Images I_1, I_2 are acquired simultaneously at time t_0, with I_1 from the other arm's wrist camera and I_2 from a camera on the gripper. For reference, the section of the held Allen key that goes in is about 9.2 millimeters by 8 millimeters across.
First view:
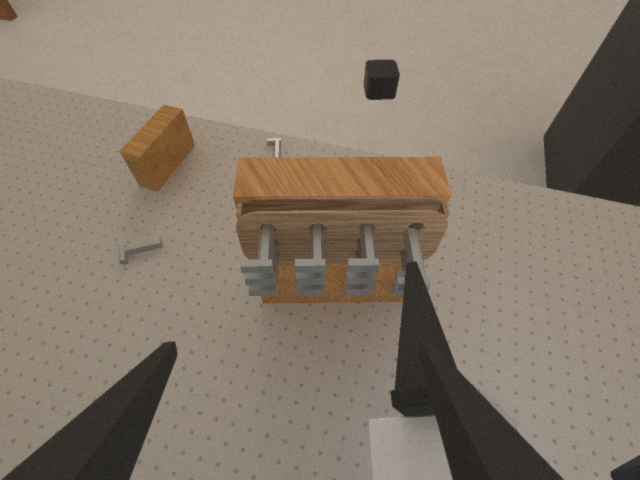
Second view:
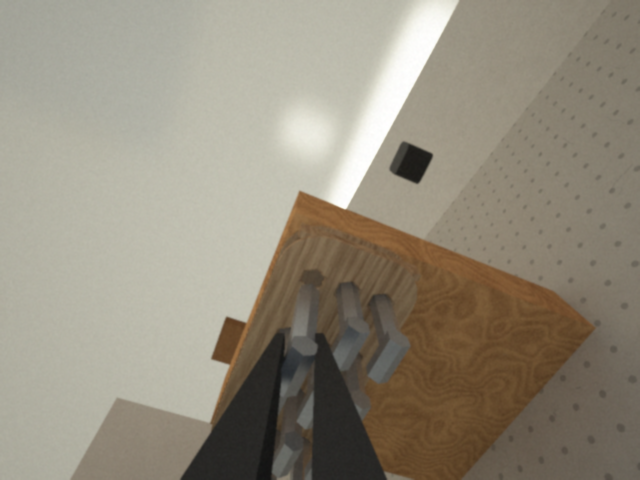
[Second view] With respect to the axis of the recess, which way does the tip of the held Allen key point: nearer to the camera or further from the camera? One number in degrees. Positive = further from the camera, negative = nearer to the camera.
+1

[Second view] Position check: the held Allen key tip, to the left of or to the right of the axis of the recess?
Left

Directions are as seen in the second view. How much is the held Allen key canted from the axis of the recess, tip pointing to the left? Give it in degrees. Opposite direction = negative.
-3

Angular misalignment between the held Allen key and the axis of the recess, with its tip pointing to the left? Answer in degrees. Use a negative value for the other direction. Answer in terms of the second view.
-3

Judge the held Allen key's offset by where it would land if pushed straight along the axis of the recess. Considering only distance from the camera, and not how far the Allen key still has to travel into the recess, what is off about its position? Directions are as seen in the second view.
It is too far from the camera

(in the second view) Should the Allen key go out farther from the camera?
No
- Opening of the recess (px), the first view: (416, 227)
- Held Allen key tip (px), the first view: (409, 231)
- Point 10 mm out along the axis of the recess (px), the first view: (418, 241)
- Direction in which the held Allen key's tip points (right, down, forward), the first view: [-0.01, -0.80, 0.60]
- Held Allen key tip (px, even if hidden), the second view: (308, 292)
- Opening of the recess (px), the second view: (312, 280)
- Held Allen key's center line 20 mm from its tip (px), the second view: (304, 321)
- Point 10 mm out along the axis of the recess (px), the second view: (312, 293)
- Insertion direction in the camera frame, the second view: [0.00, -0.40, 0.92]
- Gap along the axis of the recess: 2.7 mm
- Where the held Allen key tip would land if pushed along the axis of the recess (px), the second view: (308, 288)
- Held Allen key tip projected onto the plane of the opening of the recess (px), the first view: (409, 227)

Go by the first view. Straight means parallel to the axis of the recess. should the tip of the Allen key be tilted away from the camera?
no

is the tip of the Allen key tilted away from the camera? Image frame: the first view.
yes

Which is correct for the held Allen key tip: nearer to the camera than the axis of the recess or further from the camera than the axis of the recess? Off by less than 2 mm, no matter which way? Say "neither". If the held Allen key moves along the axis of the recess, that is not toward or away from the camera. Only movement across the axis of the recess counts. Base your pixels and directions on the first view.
neither

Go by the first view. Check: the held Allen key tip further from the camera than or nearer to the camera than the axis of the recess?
Nearer
